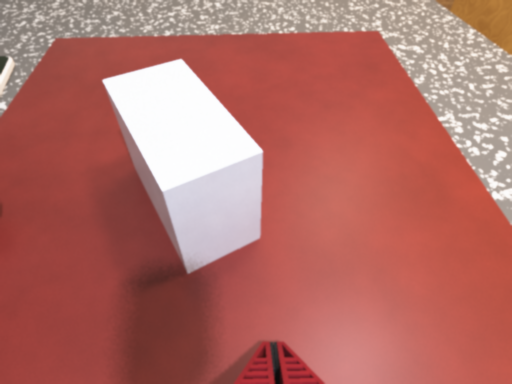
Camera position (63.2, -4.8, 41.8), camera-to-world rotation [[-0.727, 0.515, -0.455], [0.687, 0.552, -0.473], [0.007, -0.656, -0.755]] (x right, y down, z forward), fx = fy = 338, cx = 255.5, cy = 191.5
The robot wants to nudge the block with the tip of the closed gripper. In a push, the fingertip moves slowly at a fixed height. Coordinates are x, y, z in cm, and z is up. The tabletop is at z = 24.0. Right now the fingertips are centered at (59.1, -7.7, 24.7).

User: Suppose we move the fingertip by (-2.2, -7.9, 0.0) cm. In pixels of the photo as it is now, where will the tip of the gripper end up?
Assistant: (207, 224)

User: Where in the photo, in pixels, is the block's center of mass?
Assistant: (184, 162)

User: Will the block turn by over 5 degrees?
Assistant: No
